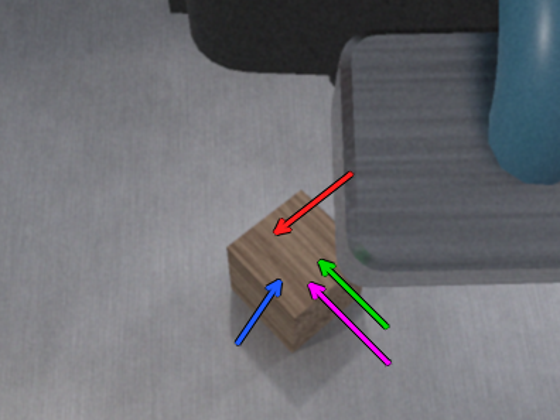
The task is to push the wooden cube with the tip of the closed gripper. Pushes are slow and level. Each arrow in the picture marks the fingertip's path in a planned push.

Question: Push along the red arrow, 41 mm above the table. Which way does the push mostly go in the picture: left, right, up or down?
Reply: left

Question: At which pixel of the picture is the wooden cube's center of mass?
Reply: [296, 272]

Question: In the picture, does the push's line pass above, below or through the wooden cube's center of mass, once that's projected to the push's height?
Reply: Above it

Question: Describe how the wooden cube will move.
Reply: It slides, and turns counterclockwise by about 40° (seen from above).
